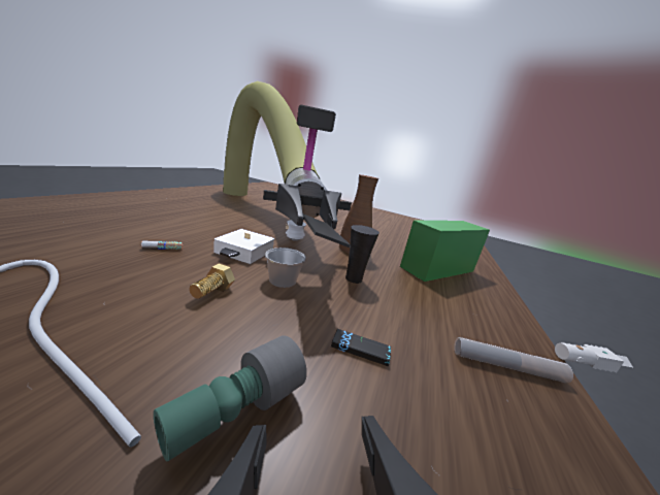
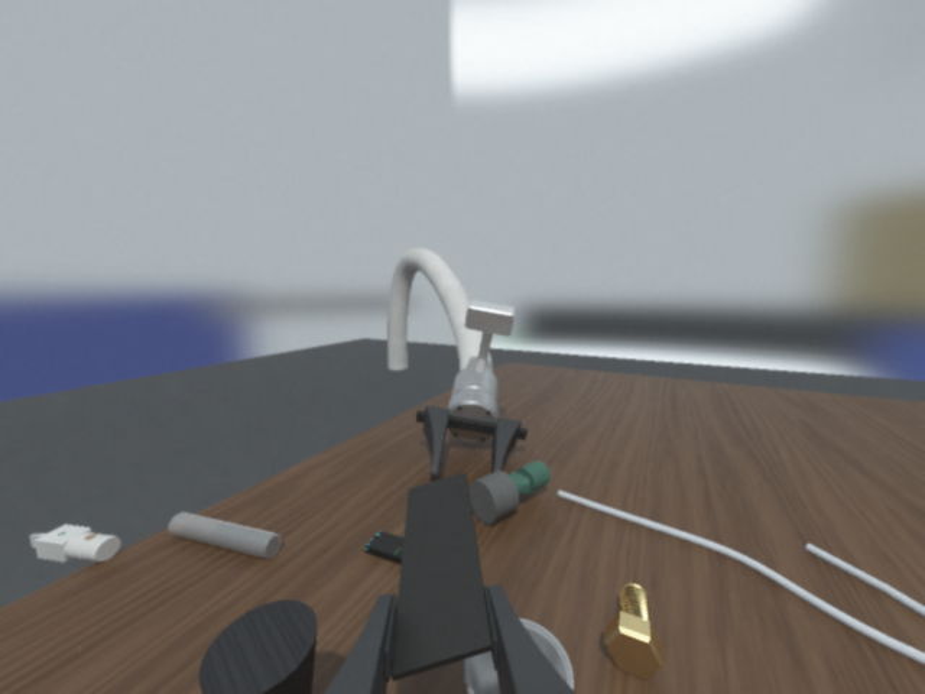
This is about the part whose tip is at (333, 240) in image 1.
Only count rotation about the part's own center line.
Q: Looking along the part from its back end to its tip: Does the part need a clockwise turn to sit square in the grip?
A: Yes
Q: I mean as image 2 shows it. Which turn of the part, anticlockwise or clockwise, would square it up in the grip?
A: Clockwise
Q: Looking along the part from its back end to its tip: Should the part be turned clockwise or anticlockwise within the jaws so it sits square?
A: Clockwise
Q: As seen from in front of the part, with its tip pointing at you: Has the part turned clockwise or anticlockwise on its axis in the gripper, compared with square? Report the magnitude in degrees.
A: Clockwise, 15°
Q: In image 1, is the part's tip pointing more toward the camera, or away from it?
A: Toward
